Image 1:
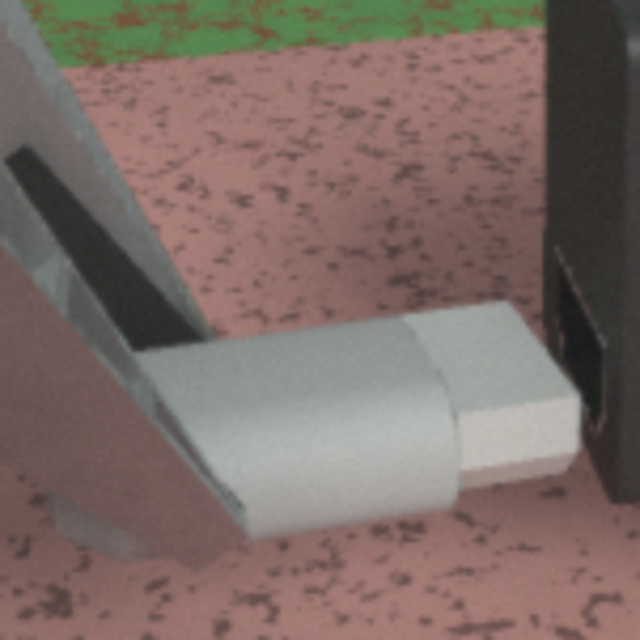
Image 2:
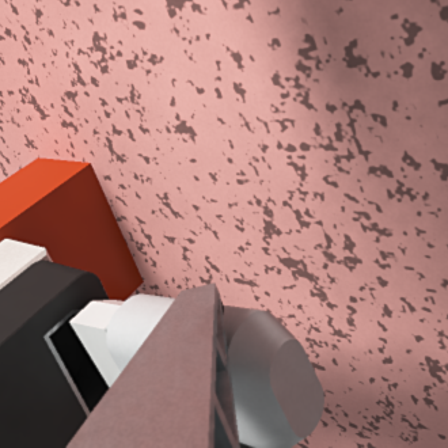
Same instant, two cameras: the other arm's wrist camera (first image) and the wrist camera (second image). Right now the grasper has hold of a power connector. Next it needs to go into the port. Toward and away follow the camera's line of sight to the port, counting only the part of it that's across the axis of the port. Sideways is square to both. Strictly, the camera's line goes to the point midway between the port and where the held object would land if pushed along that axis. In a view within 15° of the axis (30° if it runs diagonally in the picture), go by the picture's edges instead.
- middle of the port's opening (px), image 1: [580, 349]
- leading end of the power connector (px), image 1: [543, 390]
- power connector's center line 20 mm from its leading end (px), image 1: [365, 418]
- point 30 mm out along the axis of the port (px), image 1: [305, 372]
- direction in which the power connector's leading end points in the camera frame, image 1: [0.96, -0.11, 0.27]
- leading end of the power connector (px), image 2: [111, 344]
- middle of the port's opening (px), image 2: [88, 356]
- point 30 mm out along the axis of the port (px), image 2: [184, 395]
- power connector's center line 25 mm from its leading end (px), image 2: [185, 361]
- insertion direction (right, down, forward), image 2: [-0.79, -0.02, 0.62]
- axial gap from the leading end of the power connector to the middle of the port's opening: 4 mm
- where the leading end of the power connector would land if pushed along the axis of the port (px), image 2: [99, 339]
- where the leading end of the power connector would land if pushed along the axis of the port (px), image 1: [582, 387]
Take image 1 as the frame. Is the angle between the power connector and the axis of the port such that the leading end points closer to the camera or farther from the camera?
farther
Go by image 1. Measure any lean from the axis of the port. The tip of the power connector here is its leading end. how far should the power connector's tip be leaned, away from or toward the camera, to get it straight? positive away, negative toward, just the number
-7°
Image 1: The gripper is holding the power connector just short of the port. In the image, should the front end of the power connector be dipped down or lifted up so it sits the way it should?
down
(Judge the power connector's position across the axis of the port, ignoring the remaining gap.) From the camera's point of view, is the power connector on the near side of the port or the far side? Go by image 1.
The far side.
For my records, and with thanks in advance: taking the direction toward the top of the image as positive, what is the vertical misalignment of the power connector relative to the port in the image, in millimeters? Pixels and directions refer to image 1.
-4 mm
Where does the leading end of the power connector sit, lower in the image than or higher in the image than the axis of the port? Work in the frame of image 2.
higher
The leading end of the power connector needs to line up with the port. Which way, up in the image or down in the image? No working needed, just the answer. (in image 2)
down
